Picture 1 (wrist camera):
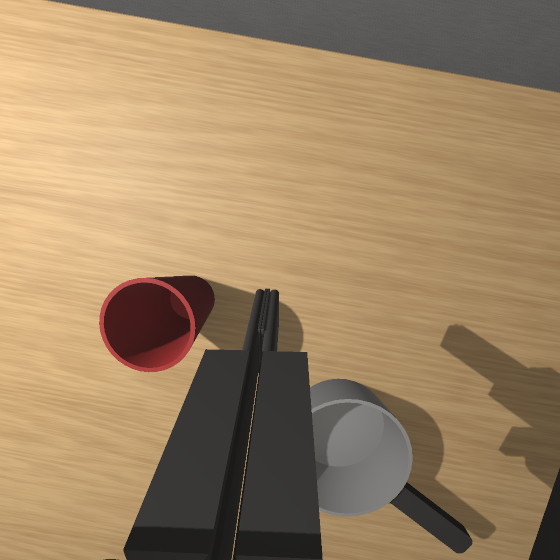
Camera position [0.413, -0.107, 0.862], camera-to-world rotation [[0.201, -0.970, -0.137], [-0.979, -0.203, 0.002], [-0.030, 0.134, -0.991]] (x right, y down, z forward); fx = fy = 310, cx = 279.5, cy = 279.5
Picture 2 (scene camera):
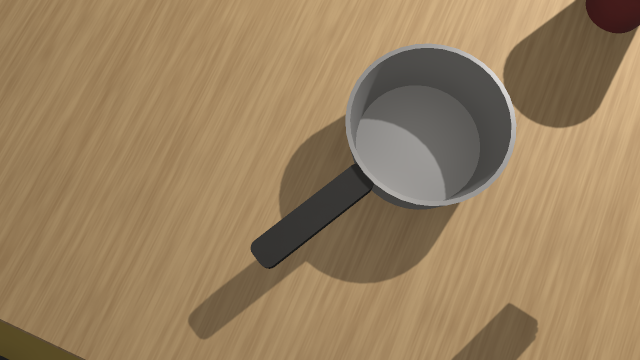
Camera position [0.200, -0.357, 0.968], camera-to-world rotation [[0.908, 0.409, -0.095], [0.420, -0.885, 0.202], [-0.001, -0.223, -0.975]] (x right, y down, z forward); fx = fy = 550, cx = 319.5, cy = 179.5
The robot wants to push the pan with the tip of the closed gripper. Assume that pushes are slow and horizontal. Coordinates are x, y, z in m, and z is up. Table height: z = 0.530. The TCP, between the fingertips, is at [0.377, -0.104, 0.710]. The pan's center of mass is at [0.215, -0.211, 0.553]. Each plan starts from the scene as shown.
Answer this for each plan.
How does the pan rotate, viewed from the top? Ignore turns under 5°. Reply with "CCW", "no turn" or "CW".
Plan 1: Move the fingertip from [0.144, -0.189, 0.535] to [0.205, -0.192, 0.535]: CW
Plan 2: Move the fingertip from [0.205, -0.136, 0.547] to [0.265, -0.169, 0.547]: CW
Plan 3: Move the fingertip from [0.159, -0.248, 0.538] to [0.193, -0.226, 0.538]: no turn
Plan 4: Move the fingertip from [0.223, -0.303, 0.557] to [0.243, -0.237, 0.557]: CCW
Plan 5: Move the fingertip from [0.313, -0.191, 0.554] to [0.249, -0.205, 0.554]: no turn
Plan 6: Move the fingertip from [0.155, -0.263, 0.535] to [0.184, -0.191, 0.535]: CW
